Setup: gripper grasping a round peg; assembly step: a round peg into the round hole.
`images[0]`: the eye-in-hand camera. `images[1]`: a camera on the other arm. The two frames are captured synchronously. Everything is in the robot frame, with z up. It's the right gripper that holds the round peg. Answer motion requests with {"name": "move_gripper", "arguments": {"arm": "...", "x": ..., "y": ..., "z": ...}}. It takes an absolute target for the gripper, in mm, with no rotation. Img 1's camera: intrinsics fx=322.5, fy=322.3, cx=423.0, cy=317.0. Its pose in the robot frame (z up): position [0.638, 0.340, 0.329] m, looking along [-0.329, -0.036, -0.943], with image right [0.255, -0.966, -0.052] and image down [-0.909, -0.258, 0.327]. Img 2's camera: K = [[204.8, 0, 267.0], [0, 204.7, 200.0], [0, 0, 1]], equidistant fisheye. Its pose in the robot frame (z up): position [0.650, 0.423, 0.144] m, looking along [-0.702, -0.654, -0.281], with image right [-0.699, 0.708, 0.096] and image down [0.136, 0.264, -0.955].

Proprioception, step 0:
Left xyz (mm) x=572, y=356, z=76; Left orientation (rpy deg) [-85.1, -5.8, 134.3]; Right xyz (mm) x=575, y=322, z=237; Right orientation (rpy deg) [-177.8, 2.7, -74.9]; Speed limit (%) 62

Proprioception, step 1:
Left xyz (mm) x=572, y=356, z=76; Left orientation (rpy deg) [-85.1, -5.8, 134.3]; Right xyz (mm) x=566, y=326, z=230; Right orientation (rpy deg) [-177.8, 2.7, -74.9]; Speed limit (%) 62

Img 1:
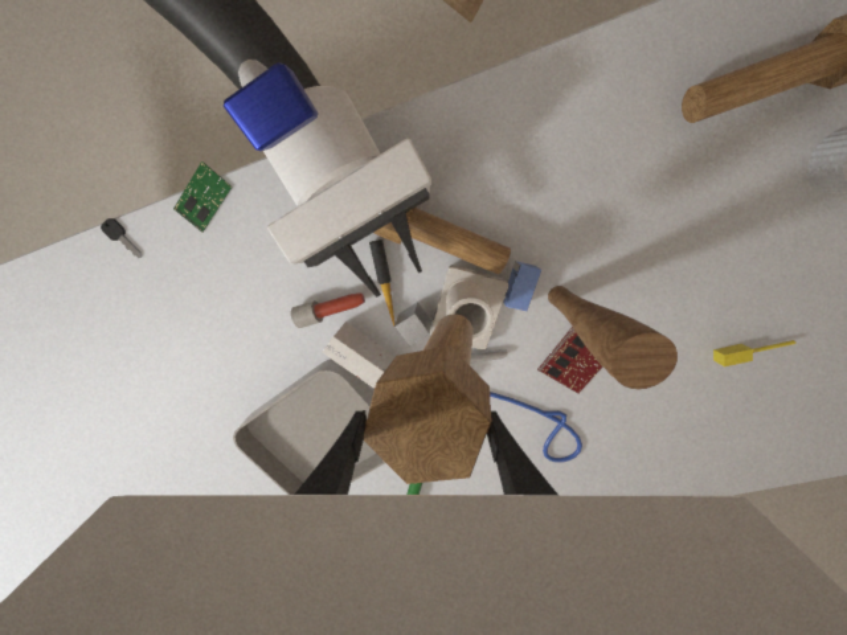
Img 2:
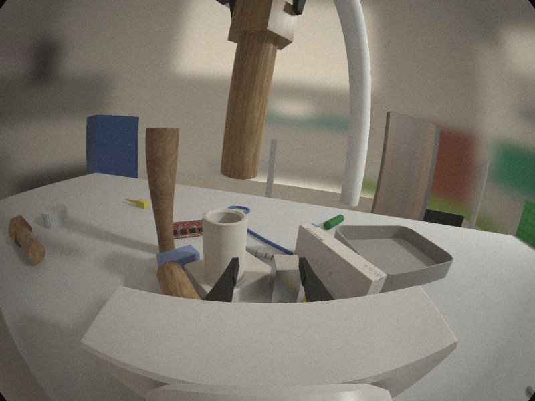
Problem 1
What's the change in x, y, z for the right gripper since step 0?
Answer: x=-9, y=4, z=-7

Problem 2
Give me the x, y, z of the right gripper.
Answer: x=566, y=326, z=230
